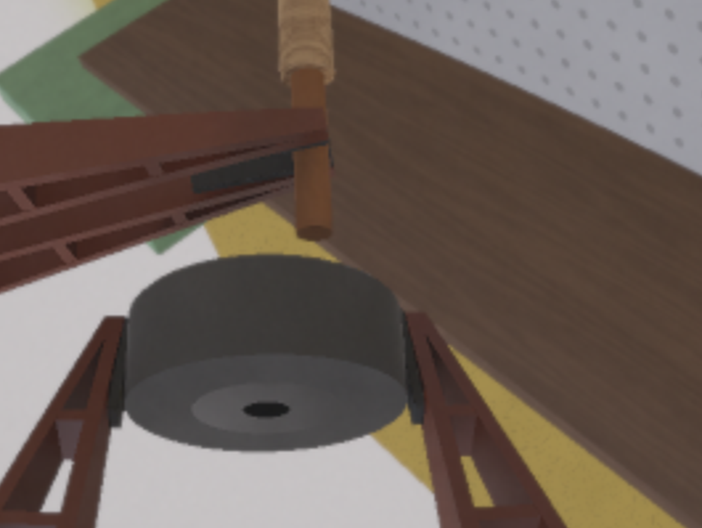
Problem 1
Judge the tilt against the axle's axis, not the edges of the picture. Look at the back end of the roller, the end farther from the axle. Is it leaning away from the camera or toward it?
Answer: Toward it
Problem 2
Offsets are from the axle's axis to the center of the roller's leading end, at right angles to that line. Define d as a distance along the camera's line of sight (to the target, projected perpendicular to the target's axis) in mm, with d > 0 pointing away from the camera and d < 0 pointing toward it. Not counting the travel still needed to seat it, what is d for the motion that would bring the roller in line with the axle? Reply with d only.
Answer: -1.8
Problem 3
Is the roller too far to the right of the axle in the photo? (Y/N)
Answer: N
